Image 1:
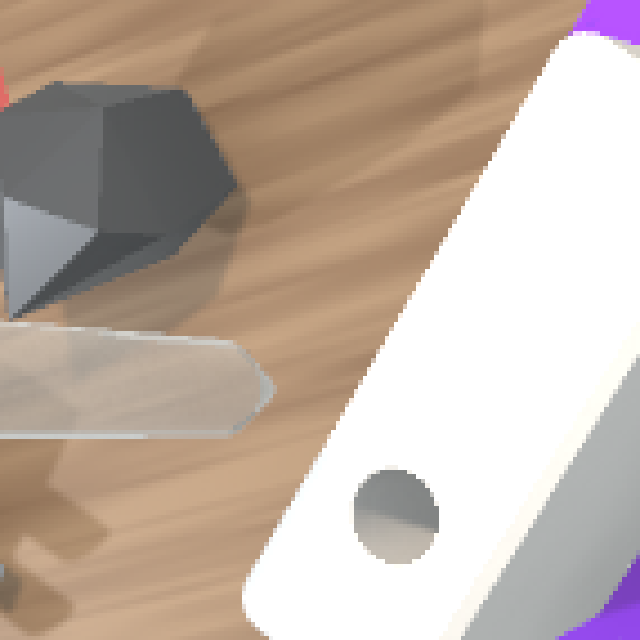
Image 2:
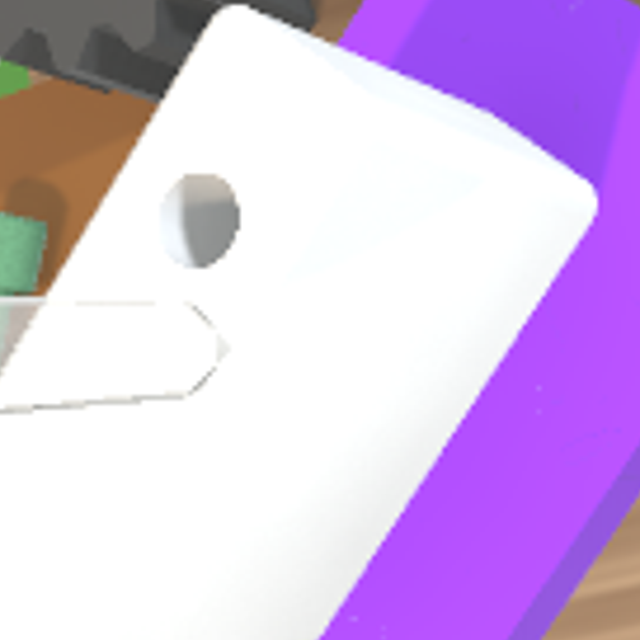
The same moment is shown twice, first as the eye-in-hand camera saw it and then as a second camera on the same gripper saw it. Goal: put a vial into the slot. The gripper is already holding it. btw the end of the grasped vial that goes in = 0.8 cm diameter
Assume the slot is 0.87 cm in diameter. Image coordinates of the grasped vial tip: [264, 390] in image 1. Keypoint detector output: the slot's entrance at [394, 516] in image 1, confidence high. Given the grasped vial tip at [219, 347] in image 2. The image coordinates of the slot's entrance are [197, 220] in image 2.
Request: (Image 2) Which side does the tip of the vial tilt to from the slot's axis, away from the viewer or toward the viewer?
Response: away
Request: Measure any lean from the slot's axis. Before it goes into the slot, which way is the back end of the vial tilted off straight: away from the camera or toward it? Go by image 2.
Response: The back end is tilted 3° toward the camera.
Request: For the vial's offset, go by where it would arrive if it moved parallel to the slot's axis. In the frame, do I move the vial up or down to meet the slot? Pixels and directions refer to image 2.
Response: up
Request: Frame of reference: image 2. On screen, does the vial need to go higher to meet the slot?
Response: Yes
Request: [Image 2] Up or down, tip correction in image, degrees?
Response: Down 5°
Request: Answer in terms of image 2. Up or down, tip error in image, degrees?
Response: Up 5°
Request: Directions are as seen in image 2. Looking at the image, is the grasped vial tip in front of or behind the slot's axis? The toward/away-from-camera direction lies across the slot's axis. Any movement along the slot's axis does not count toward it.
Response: in front
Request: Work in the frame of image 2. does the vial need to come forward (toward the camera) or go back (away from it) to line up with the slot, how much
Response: back, 9.9 mm
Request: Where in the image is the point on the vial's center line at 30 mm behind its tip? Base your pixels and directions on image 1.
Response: [41, 381]
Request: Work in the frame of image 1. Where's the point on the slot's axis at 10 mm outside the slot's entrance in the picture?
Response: [342, 533]
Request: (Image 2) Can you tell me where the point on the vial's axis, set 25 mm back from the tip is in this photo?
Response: [36, 355]
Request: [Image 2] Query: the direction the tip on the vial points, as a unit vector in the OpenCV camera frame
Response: [0.39, -0.03, 0.92]
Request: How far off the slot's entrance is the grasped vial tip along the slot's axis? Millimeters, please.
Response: 8.2 mm
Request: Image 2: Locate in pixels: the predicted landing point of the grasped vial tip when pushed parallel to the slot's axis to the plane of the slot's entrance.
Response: [271, 354]
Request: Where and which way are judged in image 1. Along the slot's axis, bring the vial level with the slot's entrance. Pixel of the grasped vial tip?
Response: [310, 383]
